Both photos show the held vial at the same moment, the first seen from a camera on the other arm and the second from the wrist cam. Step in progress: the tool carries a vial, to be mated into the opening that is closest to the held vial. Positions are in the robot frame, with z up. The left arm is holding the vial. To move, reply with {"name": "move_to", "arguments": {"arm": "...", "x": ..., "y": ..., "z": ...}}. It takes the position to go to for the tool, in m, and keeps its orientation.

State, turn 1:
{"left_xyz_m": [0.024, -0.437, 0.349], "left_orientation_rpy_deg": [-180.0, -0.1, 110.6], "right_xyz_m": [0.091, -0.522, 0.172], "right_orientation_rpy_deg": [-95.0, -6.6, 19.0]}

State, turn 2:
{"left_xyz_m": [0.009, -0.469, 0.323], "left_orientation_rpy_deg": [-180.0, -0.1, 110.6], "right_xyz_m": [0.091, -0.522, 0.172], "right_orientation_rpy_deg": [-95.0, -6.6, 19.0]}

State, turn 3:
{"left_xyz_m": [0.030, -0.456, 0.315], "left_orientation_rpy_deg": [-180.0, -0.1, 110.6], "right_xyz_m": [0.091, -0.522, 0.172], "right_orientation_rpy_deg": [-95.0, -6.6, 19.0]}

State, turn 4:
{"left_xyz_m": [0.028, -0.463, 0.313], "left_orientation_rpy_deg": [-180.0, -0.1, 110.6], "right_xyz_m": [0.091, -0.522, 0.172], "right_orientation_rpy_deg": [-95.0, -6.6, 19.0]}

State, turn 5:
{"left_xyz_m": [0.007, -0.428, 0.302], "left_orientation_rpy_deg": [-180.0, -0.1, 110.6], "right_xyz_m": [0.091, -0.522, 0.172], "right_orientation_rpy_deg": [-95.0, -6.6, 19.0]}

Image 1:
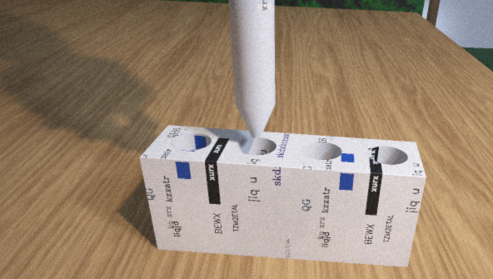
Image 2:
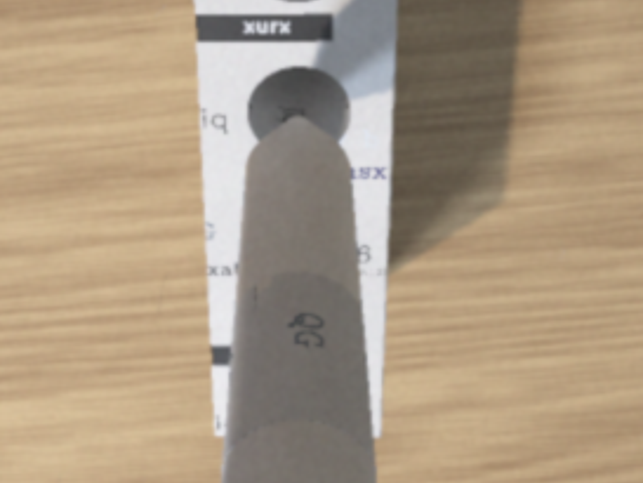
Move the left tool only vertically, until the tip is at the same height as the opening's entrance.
{"name": "move_to", "arguments": {"arm": "left", "x": 0.007, "y": -0.428, "z": 0.296}}
